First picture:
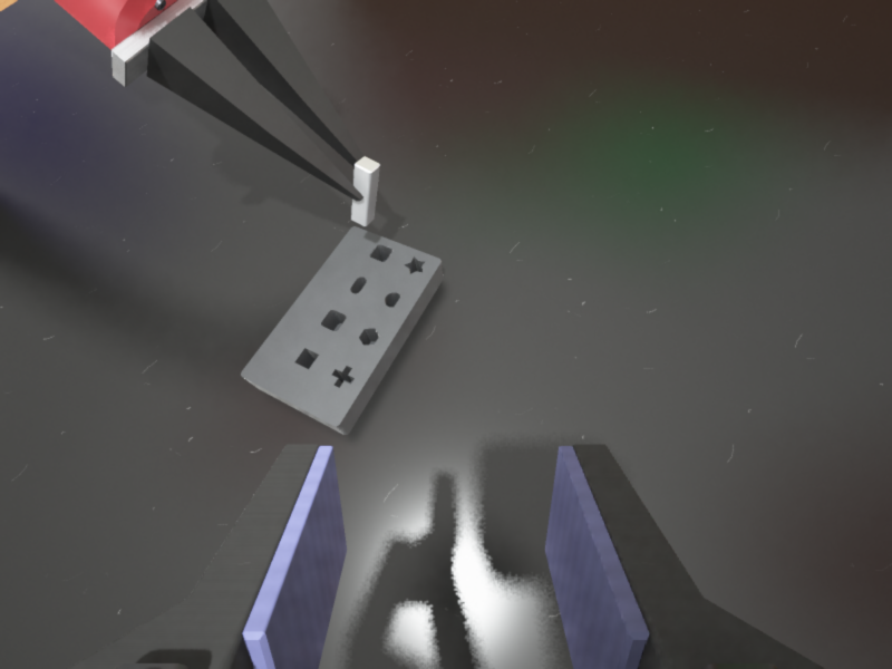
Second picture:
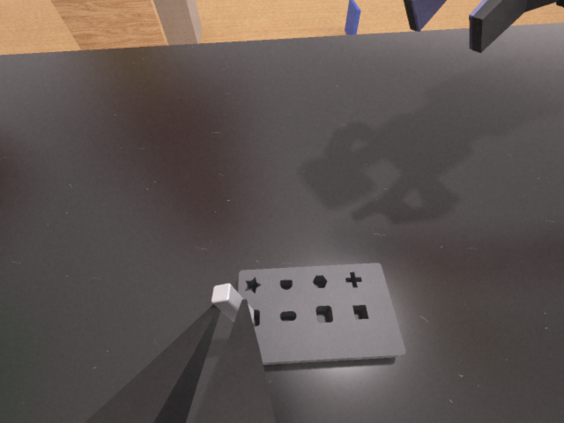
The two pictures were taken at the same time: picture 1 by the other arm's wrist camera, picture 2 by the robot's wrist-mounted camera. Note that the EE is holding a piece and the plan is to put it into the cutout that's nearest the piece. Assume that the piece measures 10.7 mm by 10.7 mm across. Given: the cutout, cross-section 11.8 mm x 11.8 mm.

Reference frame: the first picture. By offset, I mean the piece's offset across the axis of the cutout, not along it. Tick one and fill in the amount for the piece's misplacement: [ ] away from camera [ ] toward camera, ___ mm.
Away from camera, 4.6 mm
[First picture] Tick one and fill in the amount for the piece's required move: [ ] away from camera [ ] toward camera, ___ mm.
Toward camera, 4.6 mm
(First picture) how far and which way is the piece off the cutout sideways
4.5 mm left
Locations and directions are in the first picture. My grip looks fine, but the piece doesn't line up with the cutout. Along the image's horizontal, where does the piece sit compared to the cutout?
To the left of it.
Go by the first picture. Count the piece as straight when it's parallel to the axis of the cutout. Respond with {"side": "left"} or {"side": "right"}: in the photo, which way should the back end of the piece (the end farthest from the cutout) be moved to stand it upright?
{"side": "left"}
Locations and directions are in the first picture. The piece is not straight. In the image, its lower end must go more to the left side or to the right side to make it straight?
right
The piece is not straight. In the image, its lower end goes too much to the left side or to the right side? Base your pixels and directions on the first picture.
left
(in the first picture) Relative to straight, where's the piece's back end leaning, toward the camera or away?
It's leaning away from the camera.
